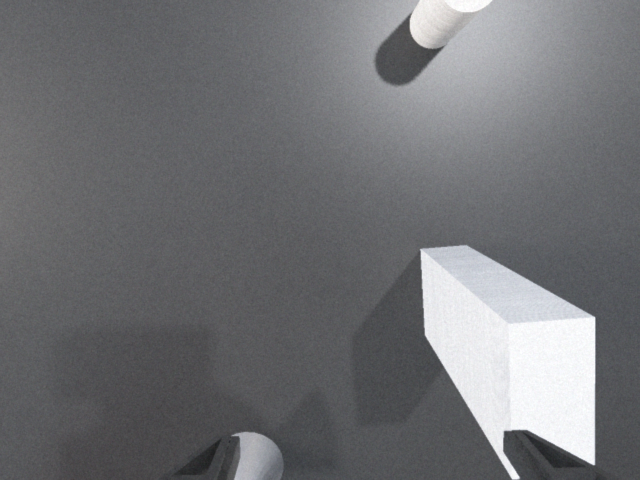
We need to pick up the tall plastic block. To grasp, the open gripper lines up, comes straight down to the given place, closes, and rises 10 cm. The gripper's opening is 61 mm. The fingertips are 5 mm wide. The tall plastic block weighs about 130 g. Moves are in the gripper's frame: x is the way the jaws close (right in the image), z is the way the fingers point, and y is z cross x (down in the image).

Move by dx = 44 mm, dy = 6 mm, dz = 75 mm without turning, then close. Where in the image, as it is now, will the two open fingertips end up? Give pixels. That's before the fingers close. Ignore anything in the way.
(387, 347) and (544, 343)

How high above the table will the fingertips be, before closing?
77 mm

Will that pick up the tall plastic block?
Yes
